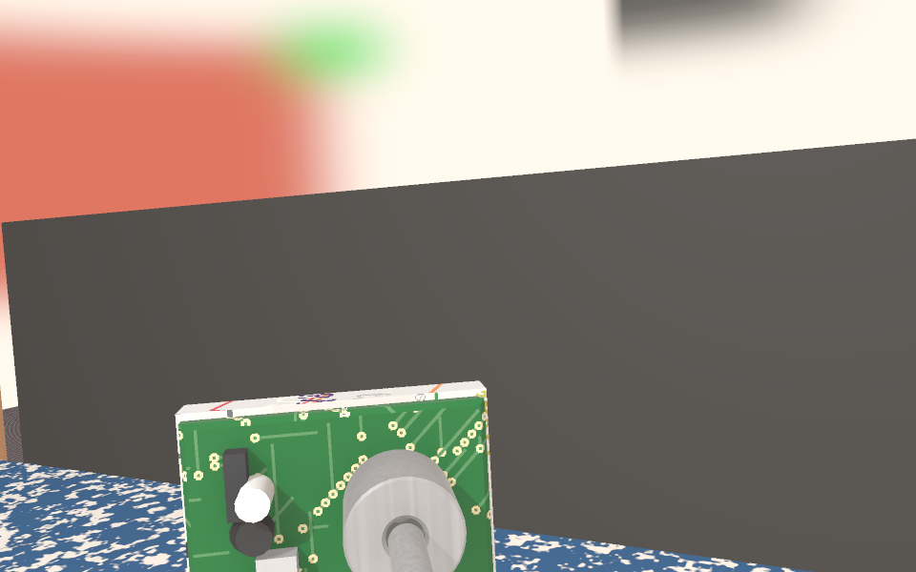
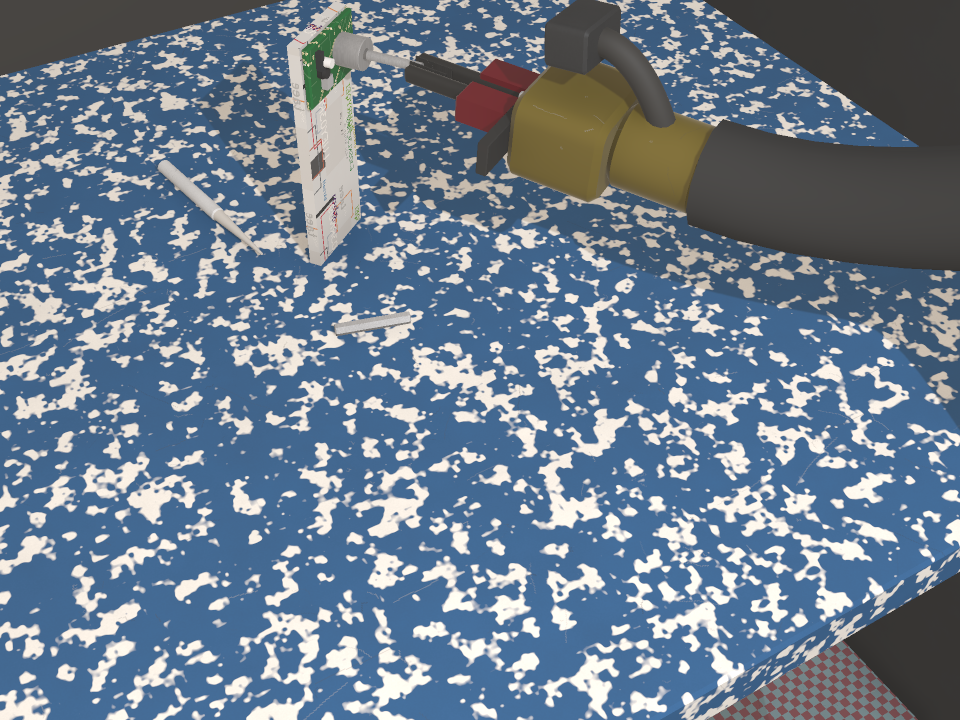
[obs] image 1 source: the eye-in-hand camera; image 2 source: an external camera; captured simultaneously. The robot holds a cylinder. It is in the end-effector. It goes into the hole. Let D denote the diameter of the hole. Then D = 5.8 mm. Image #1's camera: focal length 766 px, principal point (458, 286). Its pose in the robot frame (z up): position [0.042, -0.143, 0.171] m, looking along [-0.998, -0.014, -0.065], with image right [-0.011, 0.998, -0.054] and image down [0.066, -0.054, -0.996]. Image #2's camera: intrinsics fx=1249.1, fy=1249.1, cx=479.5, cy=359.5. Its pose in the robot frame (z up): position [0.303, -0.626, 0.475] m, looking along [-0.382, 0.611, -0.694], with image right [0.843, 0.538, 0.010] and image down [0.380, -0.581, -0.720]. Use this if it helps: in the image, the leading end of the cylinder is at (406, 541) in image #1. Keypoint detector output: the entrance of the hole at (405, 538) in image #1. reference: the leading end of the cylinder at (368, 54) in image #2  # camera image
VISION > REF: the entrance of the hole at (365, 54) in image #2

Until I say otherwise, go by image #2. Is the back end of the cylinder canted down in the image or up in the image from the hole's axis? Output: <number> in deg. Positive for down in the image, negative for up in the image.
0
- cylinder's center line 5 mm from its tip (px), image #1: (409, 555)
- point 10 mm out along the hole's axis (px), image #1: (411, 567)
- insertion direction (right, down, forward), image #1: [-0.15, -0.06, 0.99]
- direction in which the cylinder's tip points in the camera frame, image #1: [-0.15, -0.06, 0.99]
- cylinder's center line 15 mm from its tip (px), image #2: (393, 60)
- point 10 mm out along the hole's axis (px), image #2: (382, 58)
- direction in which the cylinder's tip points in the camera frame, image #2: [-0.92, -0.28, 0.28]
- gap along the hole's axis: 1.3 mm
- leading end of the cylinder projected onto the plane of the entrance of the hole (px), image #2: (365, 54)
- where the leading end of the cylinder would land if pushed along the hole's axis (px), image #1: (405, 537)
